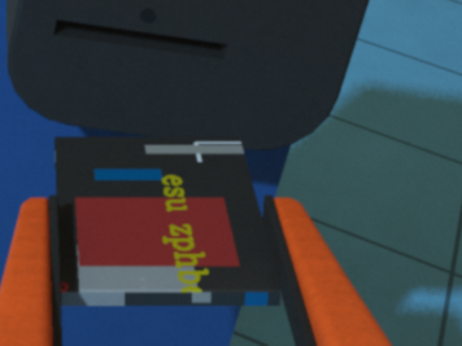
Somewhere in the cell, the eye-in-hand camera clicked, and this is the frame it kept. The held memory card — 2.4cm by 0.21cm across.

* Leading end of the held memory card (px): (146, 142)
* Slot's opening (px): (140, 39)
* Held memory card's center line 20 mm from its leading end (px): (160, 233)
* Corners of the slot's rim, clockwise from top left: (56, 19), (228, 44), (223, 59), (53, 35)
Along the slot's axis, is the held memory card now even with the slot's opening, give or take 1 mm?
No
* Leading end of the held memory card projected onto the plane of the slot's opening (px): (134, 73)
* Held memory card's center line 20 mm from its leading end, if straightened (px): (164, 244)
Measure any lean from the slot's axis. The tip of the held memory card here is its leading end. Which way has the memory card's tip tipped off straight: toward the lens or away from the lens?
Away from the lens, by 5°.
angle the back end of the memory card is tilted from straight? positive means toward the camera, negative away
+5°
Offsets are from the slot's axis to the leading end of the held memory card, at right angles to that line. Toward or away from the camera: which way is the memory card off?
Away from the camera
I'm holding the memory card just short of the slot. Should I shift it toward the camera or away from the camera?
I should shift it toward the camera.
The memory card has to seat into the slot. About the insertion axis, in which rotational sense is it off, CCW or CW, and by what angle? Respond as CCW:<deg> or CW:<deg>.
CCW:10
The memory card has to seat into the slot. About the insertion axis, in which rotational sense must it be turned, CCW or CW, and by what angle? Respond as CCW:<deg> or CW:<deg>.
CW:10
